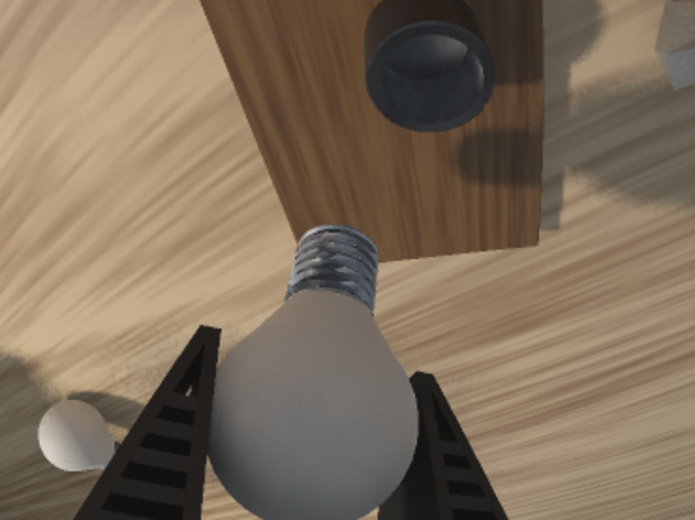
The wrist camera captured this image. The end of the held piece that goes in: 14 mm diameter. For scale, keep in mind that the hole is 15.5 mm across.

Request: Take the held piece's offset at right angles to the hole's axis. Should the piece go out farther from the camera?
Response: No
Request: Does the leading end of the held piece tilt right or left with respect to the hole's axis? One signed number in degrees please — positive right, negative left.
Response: 5.0
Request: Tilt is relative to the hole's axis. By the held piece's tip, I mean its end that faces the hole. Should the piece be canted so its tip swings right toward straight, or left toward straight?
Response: Left
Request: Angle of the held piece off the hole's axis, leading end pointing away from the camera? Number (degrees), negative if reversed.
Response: -0.2
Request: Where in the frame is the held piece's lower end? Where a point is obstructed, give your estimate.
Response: (338, 251)
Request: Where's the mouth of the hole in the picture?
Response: (431, 81)
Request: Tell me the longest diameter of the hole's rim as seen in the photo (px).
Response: 104
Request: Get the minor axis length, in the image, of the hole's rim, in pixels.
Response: 88
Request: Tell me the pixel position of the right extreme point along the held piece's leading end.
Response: (378, 252)
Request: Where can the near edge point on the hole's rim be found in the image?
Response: (431, 34)
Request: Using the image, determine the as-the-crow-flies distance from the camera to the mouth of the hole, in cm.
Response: 8.6 cm
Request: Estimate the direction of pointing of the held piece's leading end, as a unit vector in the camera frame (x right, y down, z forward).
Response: [0.13, -0.81, 0.56]
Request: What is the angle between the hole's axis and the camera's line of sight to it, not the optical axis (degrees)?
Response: 30.4
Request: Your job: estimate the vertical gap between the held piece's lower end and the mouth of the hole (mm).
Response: 10
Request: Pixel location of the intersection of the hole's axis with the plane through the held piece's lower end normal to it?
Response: (438, 118)
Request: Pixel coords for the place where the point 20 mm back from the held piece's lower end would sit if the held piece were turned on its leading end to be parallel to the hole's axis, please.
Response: (333, 353)
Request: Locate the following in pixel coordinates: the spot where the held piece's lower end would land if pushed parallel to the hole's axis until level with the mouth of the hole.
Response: (339, 210)
